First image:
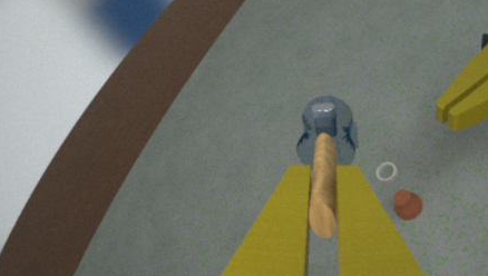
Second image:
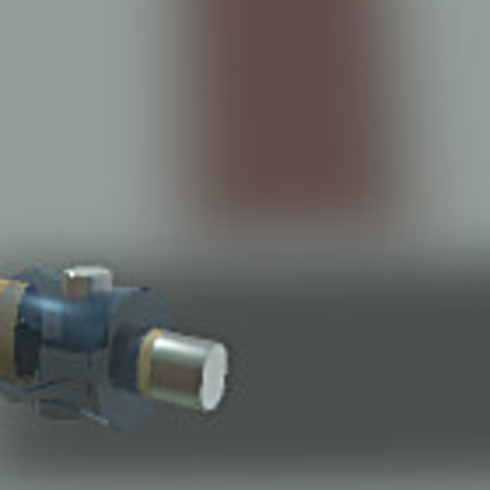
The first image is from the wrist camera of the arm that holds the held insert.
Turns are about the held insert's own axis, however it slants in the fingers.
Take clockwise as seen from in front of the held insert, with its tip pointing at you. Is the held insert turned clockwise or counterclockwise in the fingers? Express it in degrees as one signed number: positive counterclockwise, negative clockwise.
-7
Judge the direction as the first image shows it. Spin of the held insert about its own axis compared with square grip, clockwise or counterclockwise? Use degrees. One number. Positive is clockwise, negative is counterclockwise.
-7
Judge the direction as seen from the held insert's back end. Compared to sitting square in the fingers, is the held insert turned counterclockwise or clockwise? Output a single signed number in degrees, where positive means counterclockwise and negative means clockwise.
7
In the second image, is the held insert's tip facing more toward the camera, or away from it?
Toward
